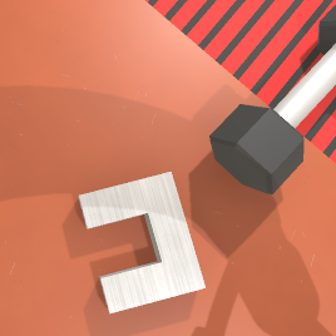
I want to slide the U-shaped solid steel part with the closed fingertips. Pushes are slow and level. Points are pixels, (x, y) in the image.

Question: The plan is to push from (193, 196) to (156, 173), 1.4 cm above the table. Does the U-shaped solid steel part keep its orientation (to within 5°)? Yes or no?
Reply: No
